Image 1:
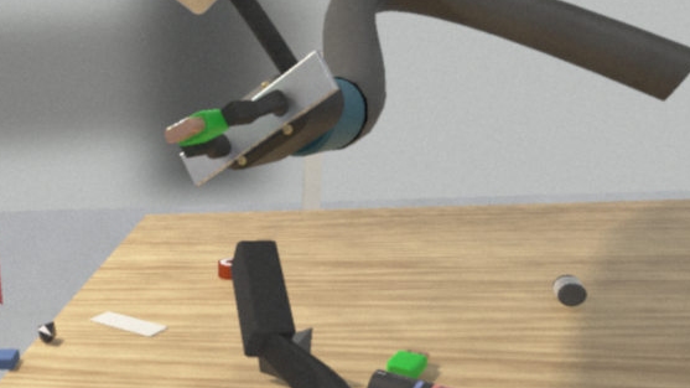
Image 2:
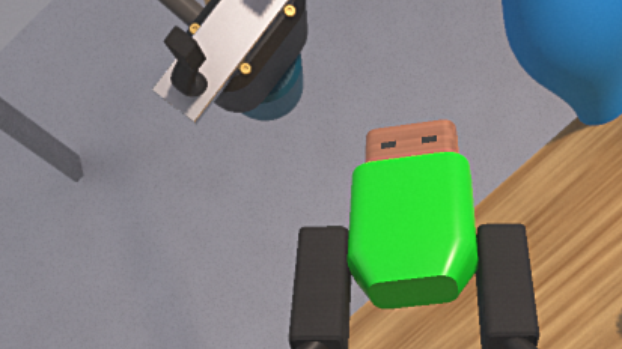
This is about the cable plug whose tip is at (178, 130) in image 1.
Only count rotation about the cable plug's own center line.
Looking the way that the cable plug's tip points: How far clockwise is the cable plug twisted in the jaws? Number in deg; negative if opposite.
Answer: -10
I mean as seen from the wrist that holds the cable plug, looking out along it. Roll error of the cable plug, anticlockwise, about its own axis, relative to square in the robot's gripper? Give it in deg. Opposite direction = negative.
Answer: +10
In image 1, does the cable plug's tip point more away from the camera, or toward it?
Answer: toward
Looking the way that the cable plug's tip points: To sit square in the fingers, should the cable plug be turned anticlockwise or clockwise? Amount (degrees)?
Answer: clockwise, 10°
